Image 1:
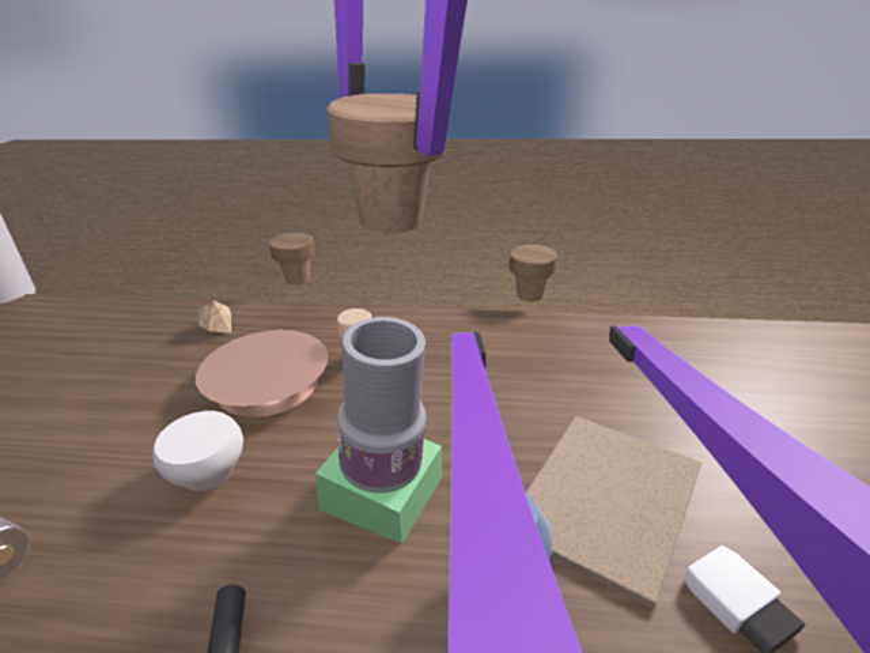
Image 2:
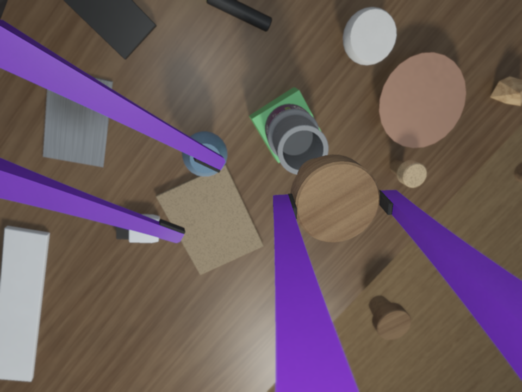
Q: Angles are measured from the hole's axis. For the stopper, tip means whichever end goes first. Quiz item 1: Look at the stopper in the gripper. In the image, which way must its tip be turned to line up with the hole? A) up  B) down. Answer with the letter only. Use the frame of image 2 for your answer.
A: A

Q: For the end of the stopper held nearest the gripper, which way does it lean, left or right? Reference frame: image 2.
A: right

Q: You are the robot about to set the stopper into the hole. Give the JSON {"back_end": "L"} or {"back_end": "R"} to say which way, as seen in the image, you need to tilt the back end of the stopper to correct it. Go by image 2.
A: {"back_end": "L"}

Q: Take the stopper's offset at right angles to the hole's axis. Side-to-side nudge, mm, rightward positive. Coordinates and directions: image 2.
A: 2.0 mm

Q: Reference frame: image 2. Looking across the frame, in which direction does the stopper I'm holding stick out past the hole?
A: To the left.

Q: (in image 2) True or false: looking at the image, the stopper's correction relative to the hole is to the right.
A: True
